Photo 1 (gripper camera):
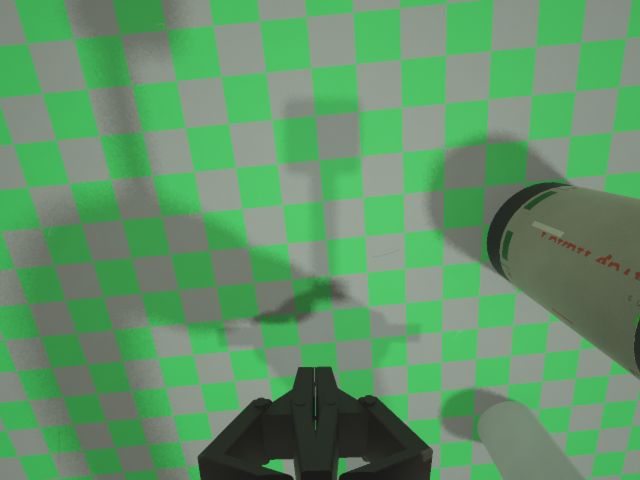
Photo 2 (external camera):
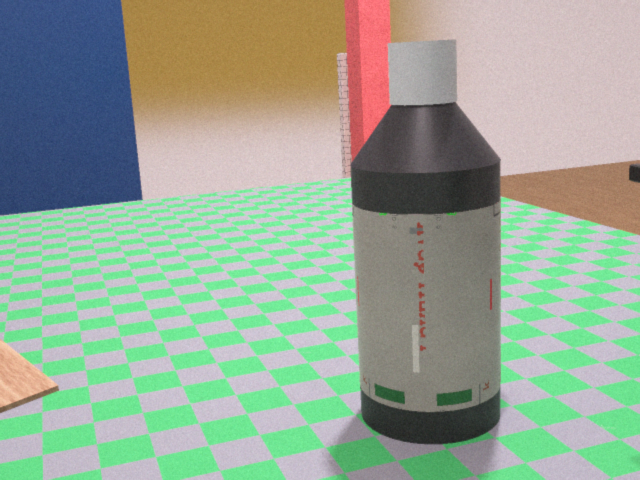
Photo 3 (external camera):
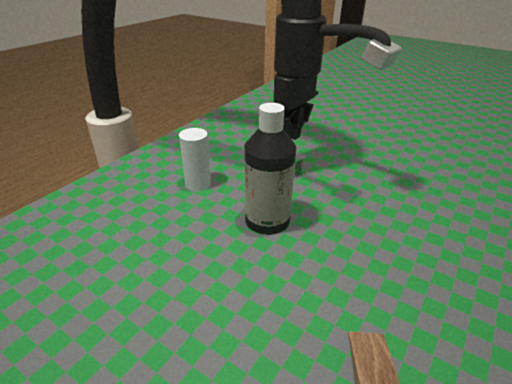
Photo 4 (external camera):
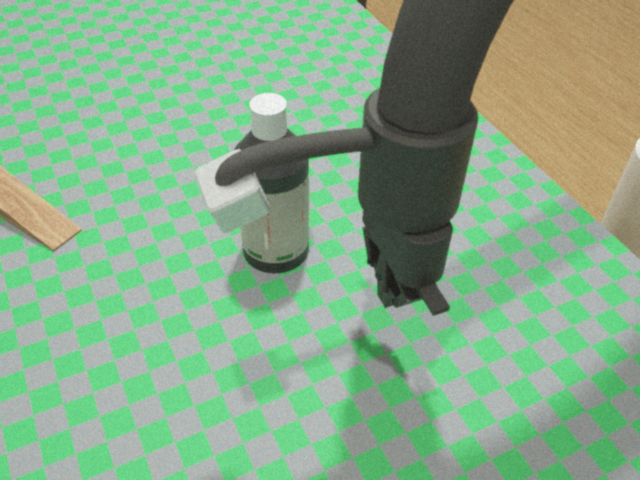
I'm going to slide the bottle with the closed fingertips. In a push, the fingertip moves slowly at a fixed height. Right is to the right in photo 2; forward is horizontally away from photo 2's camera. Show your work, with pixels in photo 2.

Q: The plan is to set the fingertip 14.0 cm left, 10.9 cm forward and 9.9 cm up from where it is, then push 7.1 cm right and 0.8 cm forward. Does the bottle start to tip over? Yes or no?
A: Center of mass: [426, 269]
Path: [287, 65] to [460, 55]
The push is 15.8 cm up, and the edge of the base is 3.1 cm past the center of mass.
Tipping takes table friction over about 0.2, and most tables have more.
Answer: Yes
